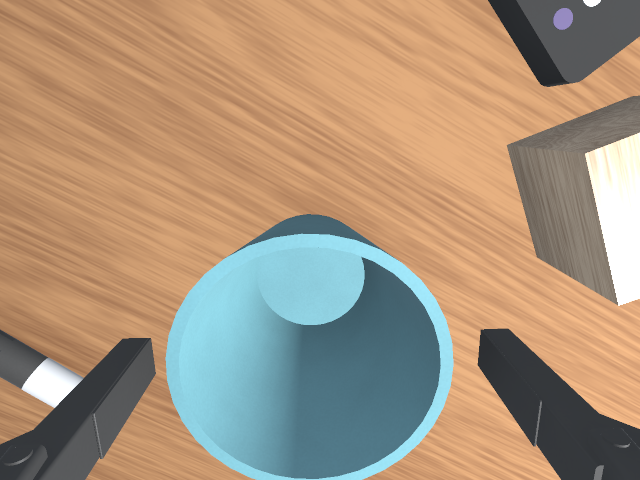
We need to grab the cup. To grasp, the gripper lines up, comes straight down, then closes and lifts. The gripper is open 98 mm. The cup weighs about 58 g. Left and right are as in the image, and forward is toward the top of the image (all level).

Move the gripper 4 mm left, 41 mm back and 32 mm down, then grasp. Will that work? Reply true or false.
false

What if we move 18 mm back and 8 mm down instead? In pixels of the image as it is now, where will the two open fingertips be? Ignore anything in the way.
(168, 391) and (464, 383)
